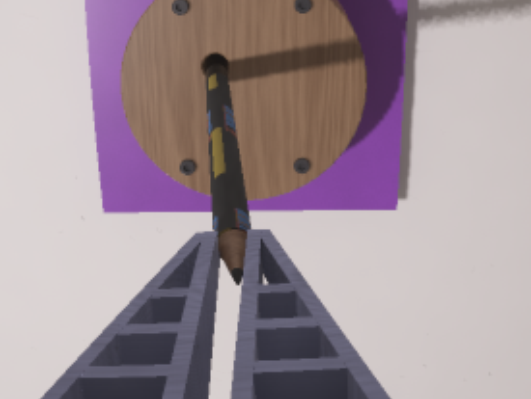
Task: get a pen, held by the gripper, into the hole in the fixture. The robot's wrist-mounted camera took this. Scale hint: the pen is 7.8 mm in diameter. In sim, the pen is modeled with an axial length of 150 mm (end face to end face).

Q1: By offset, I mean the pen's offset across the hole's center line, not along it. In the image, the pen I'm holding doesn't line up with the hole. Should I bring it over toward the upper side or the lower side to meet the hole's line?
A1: upper

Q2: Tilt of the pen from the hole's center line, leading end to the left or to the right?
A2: Left

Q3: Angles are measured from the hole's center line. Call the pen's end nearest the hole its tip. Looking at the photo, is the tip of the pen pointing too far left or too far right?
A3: It's pointing too far left.
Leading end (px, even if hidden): (216, 74)
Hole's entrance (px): (215, 66)
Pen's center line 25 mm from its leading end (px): (218, 93)
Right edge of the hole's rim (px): (228, 65)
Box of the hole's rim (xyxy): [202, 53, 228, 78]
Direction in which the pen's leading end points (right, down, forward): [-0.14, -0.44, 0.89]

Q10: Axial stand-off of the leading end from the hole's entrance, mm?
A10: Unclear from nearly end-on: probably 0 to 26 mm. A look from the side would settle it.
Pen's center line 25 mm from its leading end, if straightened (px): (211, 93)
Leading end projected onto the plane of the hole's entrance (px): (216, 74)
